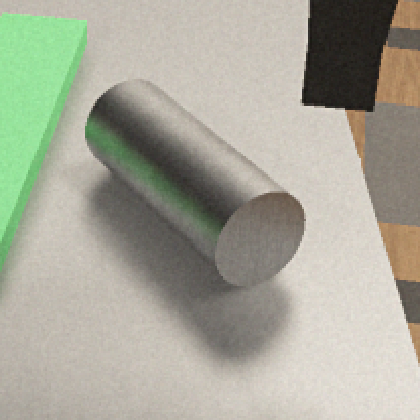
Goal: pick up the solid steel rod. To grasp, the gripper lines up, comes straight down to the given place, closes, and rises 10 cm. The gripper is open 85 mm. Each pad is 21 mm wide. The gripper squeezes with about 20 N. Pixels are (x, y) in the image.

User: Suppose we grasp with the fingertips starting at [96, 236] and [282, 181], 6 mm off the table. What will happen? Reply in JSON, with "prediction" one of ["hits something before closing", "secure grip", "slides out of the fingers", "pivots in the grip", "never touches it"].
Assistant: {"prediction": "secure grip"}
